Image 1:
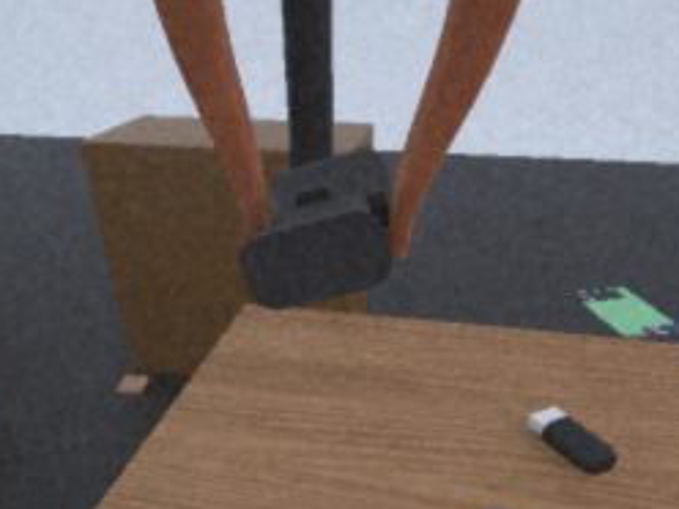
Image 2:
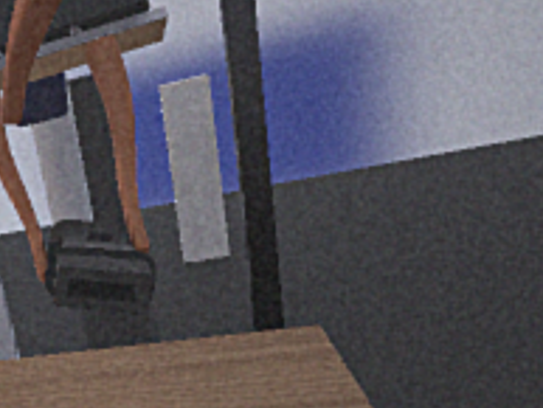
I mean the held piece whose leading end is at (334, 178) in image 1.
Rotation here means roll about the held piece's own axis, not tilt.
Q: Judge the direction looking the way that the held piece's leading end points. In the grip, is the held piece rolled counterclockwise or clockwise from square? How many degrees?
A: Counterclockwise, 19 degrees
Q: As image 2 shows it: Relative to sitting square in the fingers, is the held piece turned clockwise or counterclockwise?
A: Clockwise
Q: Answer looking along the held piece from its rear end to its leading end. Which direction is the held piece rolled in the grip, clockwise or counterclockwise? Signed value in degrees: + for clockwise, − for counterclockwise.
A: -19
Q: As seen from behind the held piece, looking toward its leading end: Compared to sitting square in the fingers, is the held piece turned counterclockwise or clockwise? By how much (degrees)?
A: Counterclockwise, 19 degrees
